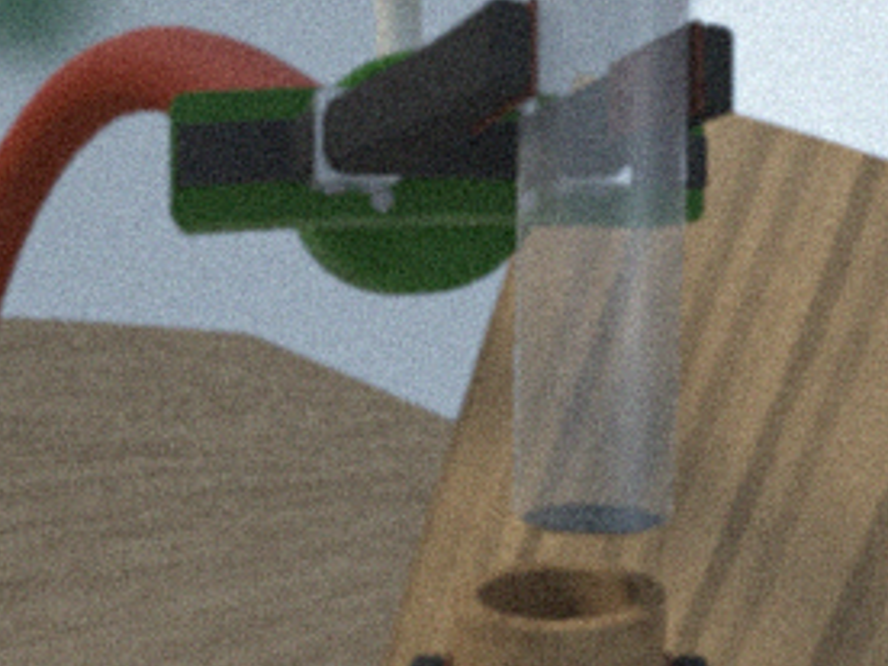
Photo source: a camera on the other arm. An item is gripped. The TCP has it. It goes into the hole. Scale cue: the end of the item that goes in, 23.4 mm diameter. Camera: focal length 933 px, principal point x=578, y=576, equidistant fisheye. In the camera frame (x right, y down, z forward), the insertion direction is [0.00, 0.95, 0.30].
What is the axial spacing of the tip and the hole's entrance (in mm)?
11.1
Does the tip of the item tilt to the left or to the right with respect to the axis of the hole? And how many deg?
1° left
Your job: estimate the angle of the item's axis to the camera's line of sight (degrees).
76
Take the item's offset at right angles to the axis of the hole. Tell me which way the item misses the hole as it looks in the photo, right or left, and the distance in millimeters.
Right, 5.1 millimeters
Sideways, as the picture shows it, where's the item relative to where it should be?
Too far right
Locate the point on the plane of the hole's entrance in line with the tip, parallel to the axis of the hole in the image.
x=592, y=589
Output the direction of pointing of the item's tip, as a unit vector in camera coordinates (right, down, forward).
[-0.02, 0.96, 0.30]
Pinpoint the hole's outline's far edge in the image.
x=559, y=568
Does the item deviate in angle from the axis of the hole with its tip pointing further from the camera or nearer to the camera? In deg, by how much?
0°
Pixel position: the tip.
x=592, y=518
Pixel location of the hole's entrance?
x=558, y=592
